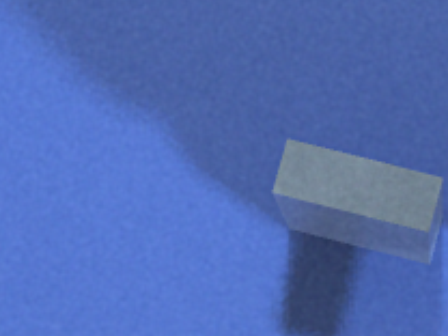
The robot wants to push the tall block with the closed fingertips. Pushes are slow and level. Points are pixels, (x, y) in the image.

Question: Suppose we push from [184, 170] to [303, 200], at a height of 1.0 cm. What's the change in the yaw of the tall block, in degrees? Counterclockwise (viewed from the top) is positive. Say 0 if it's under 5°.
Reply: 0
